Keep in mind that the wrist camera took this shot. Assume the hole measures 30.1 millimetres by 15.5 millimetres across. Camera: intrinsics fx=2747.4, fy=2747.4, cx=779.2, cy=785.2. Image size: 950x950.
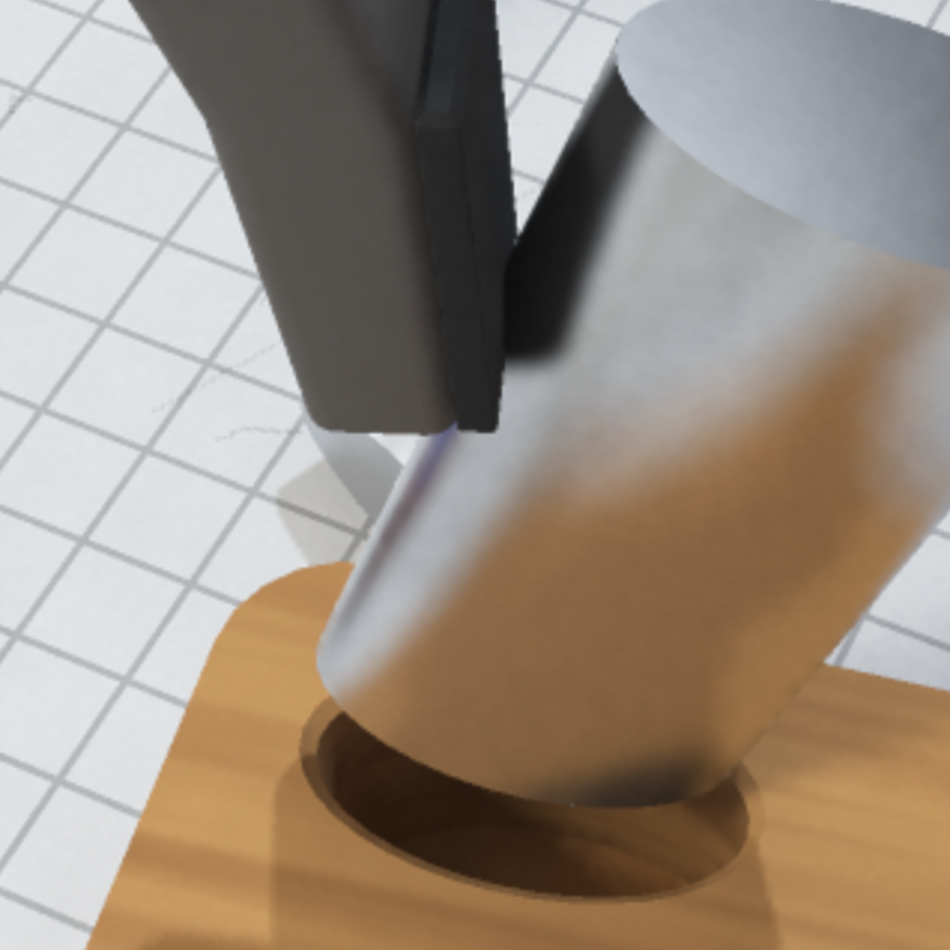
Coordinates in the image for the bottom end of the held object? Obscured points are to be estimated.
(534, 699)
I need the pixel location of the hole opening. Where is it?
(530, 779)
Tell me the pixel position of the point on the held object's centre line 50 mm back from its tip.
(827, 255)
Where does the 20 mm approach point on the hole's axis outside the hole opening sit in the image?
(512, 615)
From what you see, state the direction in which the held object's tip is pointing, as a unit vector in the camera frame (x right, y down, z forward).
[-0.37, 0.42, 0.83]
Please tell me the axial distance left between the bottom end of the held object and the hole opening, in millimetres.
6.2 mm
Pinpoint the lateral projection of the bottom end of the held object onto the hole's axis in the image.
(525, 732)
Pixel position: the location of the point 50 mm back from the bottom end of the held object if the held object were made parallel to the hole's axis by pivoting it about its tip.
(478, 171)
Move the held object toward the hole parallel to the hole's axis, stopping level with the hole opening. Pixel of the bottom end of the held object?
(539, 747)
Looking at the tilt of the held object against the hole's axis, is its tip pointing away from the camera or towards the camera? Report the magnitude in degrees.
away, 5.8 degrees
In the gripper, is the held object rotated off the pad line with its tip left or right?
left
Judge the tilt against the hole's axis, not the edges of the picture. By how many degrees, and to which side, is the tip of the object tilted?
19.9° to the left
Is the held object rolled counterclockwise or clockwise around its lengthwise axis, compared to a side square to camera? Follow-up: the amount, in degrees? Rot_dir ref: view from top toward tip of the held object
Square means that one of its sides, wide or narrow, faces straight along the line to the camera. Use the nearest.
counterclockwise, 23.8 degrees
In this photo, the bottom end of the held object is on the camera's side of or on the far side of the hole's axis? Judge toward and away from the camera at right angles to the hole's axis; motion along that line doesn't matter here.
far side
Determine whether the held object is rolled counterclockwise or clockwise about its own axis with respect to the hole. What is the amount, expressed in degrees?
counterclockwise, 11.8 degrees
